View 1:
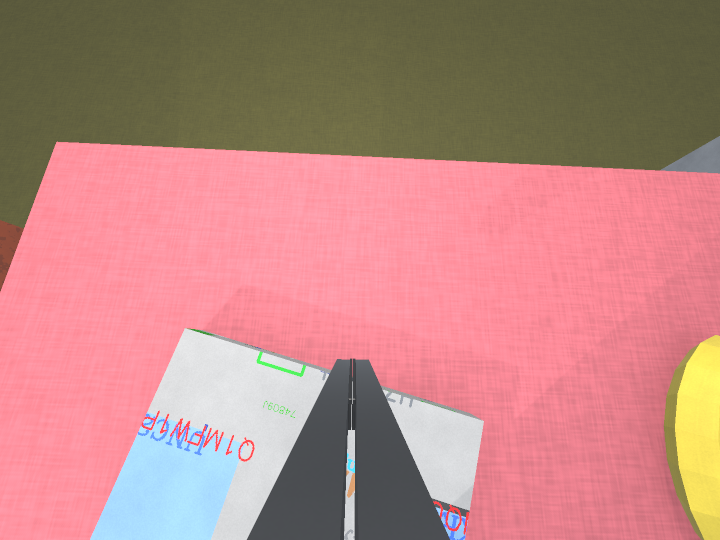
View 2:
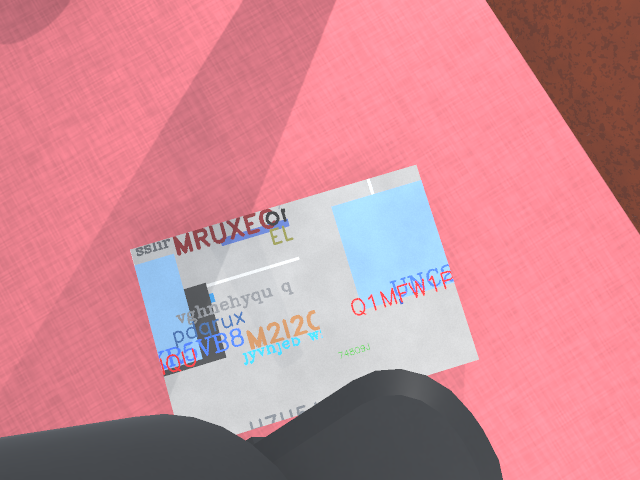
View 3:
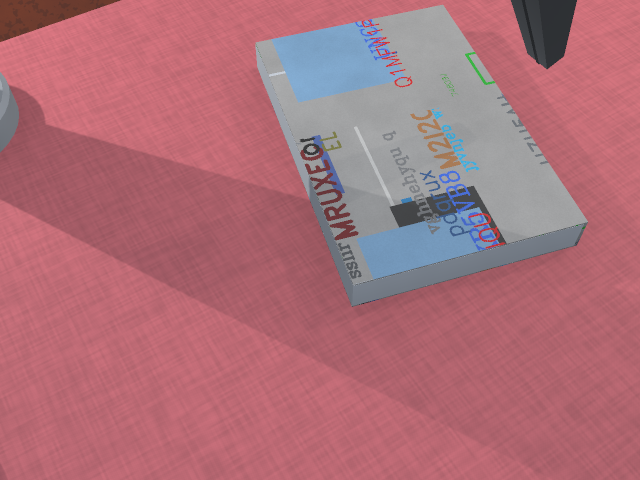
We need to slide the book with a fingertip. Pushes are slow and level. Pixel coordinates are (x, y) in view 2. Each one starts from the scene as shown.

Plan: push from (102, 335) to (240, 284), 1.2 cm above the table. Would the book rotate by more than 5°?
Yes.

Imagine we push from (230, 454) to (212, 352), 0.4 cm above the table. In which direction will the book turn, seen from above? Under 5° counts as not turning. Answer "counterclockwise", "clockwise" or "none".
clockwise

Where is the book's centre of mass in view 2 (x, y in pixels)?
(303, 302)
